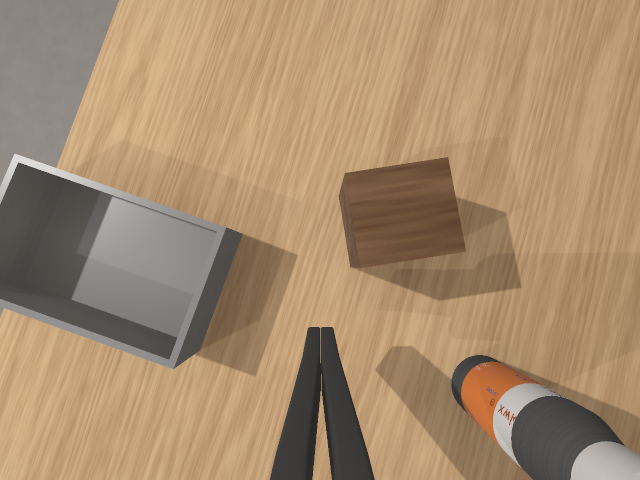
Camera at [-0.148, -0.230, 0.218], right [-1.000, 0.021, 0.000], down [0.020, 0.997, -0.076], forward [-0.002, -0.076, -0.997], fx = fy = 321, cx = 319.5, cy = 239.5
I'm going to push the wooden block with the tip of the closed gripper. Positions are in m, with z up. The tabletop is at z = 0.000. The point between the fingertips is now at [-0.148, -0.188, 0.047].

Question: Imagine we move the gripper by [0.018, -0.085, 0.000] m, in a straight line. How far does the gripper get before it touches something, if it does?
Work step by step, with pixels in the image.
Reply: Path of the gripper's tip: [320, 344] to [283, 185]
Height above the table: 0.047 m to 0.047 m
Nothing is in the way.
Answer: All the way

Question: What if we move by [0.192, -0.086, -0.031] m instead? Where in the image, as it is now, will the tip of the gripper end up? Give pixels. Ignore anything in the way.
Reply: [16, 200]
